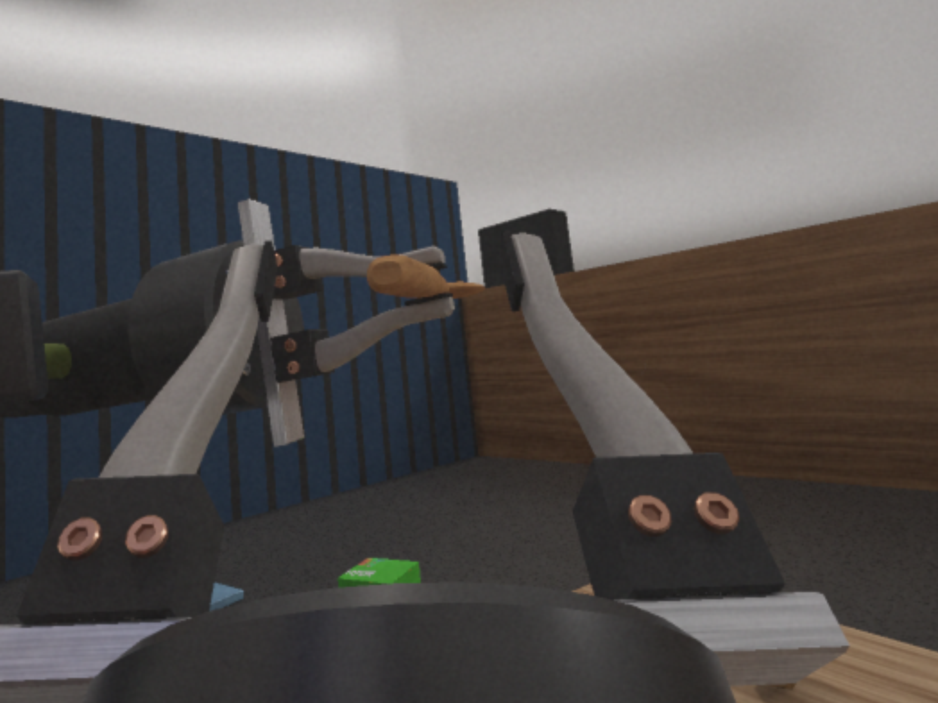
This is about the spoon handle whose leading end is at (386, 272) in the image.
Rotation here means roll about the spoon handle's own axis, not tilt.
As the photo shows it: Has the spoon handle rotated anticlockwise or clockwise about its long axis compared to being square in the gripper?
Clockwise
